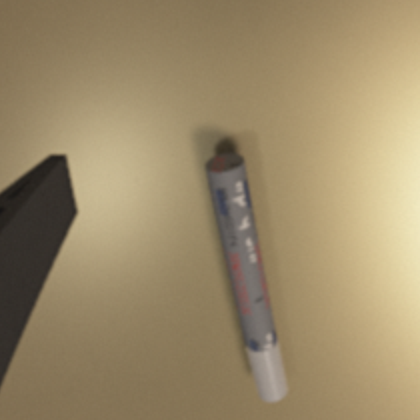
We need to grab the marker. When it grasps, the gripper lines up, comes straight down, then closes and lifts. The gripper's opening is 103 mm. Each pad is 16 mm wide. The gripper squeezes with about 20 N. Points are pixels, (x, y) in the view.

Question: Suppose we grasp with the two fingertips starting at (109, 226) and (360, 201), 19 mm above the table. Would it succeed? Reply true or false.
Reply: false
